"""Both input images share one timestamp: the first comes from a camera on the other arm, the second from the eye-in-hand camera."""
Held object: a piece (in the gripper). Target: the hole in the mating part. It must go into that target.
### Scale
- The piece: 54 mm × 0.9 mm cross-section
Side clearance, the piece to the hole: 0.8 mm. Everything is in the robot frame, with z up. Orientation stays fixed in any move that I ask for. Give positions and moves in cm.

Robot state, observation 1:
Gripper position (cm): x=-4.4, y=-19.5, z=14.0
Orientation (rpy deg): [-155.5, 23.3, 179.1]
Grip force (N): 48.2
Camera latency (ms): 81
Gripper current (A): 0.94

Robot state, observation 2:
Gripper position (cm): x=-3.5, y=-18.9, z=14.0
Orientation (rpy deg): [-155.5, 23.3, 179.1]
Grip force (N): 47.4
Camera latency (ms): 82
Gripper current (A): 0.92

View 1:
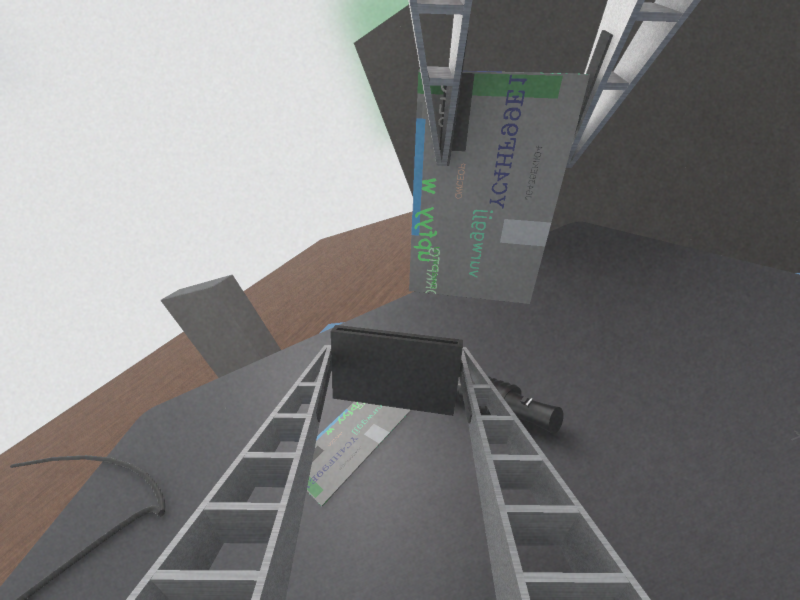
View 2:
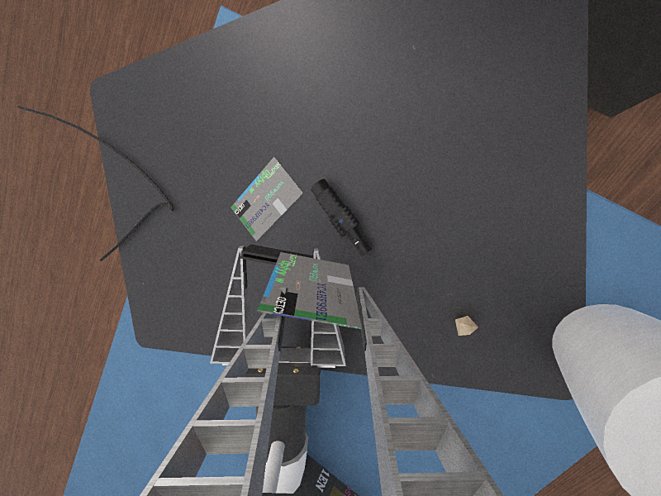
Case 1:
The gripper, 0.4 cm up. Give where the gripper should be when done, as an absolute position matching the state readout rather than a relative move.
x=-3.5, y=-18.9, z=14.4
